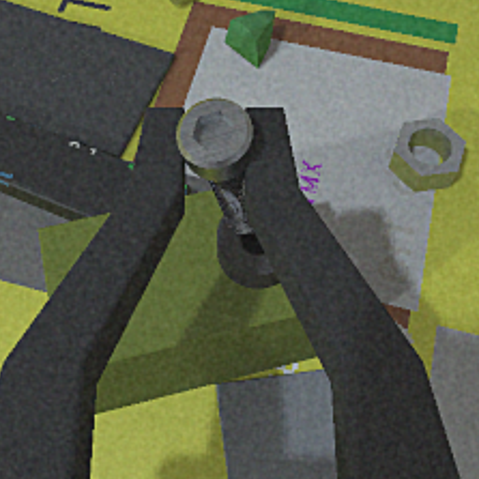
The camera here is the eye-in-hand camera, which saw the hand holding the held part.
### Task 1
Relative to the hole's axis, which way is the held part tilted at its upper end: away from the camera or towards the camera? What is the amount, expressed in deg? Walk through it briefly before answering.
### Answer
Leading end at (245, 217)
30 mm back along its center line: (226, 167)
If it were straight, that would be at (249, 142)
The difference has a component of 24.7 px towards the camera
At about 4.73 px/mm, that's 24.7 / 4.73 = 5.2 mm
Its upper end leans asin(5.2 / 30) = 10° that way, so its leading end points away from the camera
=> towards, 10 deg

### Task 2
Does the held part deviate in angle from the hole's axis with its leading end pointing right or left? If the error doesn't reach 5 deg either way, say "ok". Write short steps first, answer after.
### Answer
Leading end at (245, 217)
30 mm back along its center line: (226, 167)
If it were straight, that would be at (249, 142)
The difference has a component of 20.5 px left
At about 5.56 px/mm, that's 20.5 / 5.56 = 3.7 mm
Its upper end leans asin(3.7 / 30) = 7° that way, so its leading end points right
=> right

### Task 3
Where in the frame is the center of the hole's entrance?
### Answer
(258, 235)

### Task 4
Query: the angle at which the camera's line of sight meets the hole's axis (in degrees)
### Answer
26 deg

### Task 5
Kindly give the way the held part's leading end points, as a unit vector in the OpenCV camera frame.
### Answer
[0.14, 0.36, 0.92]

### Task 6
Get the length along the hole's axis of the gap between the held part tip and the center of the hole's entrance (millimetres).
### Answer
9.8 mm

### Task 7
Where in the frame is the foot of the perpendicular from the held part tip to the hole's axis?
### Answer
(260, 215)

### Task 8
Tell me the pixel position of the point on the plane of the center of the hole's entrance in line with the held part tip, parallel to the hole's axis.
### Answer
(243, 237)

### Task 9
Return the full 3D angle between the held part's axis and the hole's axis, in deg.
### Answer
12 deg
